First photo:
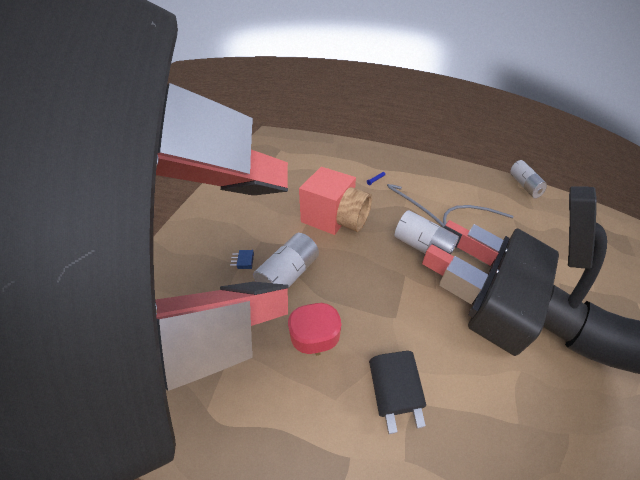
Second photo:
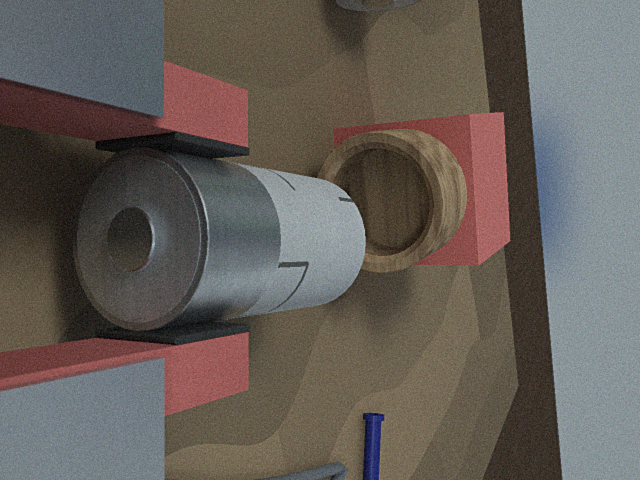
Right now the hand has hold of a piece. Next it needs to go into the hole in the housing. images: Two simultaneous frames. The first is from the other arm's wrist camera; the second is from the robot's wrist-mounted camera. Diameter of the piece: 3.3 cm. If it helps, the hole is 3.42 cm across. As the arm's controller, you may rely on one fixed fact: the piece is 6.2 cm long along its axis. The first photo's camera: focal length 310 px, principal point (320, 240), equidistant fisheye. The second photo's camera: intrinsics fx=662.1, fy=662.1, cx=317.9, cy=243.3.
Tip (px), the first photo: (402, 223)
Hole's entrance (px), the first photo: (364, 212)
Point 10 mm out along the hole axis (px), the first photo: (373, 215)
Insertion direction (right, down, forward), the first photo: [-0.87, -0.35, 0.34]
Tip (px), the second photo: (308, 241)
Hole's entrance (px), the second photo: (375, 203)
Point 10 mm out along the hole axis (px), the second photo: (361, 208)
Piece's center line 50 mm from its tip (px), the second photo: (176, 239)
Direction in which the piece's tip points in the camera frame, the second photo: [0.49, 0.01, 0.87]
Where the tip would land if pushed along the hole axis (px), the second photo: (375, 216)
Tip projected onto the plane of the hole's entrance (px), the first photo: (366, 210)
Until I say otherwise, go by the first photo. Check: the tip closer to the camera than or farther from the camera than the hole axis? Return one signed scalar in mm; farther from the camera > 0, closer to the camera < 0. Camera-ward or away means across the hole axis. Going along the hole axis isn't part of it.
3
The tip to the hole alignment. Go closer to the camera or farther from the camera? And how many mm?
Closer, 3 mm
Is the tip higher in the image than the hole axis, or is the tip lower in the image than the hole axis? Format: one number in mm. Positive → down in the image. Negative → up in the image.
-3
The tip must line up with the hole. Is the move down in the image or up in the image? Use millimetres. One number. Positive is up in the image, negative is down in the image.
-3
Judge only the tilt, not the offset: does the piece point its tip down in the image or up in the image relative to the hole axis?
Up
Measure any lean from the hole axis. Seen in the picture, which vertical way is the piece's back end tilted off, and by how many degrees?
Down, 7°
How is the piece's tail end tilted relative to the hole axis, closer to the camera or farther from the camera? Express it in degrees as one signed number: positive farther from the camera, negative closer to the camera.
-8
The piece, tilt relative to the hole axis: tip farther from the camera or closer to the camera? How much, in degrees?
Farther, 8 degrees
